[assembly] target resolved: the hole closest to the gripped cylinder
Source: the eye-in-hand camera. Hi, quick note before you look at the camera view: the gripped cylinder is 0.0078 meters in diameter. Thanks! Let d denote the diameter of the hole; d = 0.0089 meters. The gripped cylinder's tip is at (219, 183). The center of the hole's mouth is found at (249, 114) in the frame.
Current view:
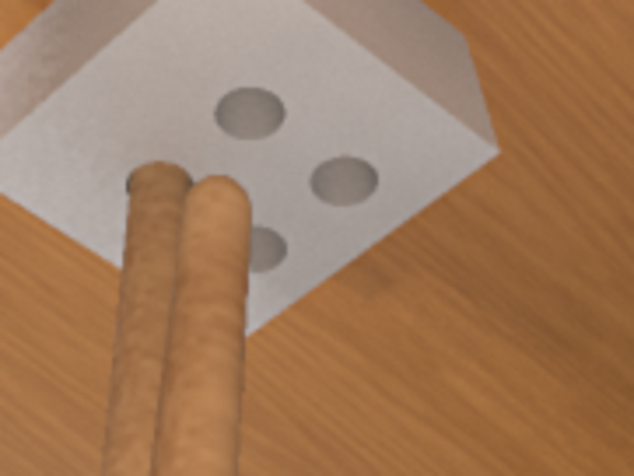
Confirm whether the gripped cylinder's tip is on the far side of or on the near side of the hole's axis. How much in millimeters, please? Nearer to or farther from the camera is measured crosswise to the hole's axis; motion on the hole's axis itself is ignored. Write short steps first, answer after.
Tip at (219, 183), hole at (249, 114)
Gap along the axis ≈ 11.3 mm
Pushed straight in, it lands at (220, 108)
Its miss has a component of 5.9 px to the near side
Scale that way ≈ 6.1 px/mm
Offset = 5.9 / 6.1 = 1.0 mm
Final answer: 1.0 mm to the near side

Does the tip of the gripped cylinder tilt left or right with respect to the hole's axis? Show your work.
Tip at (219, 183)
30 mm back along its center line: (194, 471)
If it were straight, that would be at (218, 466)
The difference has a component of 24.7 px left
At about 11.26 px/mm, that's 24.7 / 11.26 = 2.2 mm
Its back end leans asin(2.2 / 30) = 4° that way, so its tip points right
Final answer: right

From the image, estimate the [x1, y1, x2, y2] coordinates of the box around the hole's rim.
[214, 87, 284, 140]

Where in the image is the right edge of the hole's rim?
(285, 113)

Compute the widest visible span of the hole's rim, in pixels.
70

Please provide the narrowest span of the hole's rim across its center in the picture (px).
53

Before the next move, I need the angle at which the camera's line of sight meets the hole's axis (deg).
45

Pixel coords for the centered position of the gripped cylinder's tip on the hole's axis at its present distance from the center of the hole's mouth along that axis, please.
(252, 189)
